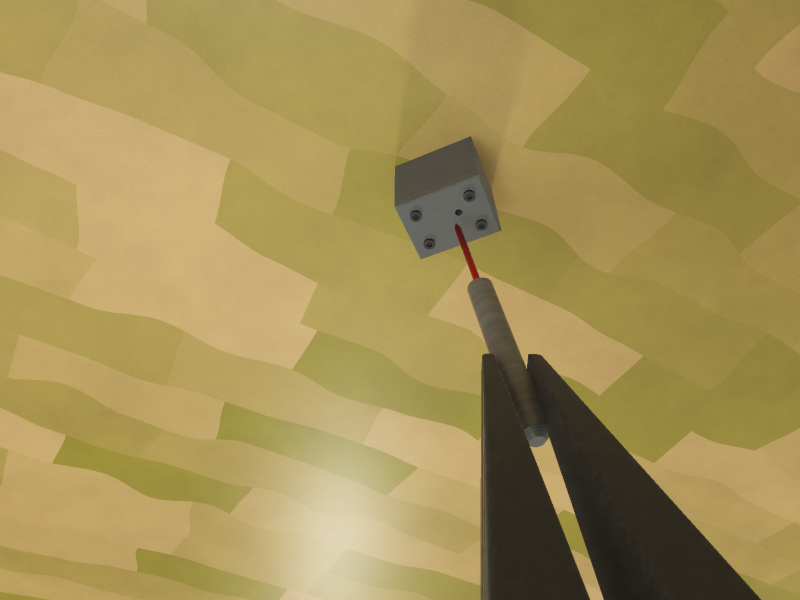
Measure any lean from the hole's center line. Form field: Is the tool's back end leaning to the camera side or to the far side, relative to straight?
The back end leans 3° to the far side.
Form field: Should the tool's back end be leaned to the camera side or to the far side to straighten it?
The back end should be leaned 3° to the camera side.
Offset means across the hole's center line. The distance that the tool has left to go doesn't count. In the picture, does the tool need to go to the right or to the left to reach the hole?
It needs to go to the right.
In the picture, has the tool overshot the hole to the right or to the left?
It has overshot to the left.
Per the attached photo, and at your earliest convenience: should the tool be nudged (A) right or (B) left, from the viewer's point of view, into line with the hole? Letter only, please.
A
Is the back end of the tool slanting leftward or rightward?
It slants rightward.
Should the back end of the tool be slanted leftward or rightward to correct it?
It should be slanted leftward.
